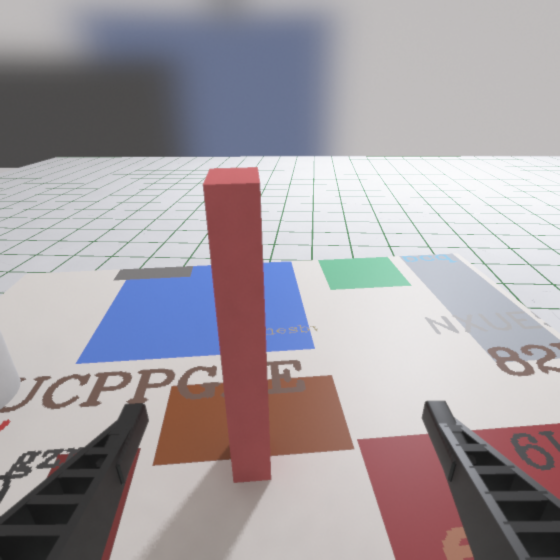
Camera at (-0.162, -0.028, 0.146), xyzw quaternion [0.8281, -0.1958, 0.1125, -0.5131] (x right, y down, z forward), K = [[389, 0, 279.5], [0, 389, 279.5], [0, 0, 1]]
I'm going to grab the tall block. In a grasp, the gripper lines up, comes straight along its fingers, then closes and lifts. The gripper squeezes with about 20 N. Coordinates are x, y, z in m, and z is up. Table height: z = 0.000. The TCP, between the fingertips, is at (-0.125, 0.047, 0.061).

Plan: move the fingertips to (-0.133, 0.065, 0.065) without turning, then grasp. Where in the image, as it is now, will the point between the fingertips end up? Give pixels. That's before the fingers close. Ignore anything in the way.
(236, 372)

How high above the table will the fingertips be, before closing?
0.065 m

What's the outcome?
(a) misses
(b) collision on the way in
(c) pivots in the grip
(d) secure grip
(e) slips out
a

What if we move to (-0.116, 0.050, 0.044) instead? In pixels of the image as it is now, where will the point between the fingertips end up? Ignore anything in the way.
(305, 435)

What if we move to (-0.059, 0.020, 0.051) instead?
(513, 422)

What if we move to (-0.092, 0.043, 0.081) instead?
(391, 330)

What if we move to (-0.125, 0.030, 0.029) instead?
(312, 531)
